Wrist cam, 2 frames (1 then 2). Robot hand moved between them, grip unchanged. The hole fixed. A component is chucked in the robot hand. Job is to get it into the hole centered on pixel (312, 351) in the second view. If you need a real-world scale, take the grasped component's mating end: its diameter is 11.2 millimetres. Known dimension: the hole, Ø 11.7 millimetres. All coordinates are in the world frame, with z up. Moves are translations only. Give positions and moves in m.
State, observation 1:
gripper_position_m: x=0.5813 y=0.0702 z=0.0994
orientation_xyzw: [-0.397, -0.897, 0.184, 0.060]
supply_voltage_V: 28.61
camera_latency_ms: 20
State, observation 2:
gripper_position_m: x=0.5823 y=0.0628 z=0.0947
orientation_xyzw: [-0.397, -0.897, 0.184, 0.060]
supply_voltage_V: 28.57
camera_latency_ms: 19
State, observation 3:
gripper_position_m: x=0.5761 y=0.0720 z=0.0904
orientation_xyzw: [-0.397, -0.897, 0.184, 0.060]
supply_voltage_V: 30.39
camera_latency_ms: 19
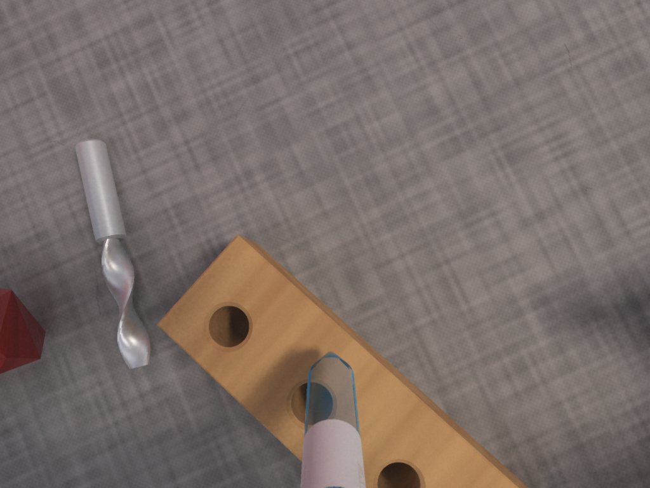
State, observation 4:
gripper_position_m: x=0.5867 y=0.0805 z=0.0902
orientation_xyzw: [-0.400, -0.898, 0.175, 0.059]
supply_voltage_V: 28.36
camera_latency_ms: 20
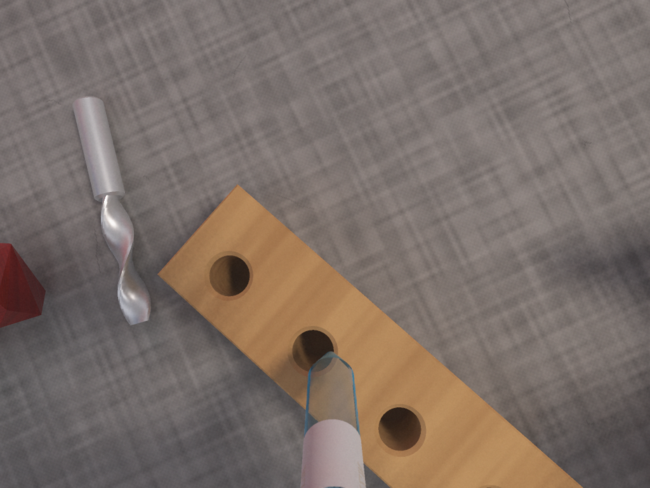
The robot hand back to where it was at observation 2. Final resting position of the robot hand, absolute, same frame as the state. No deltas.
x=0.5823 y=0.0628 z=0.0947

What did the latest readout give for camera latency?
20 ms
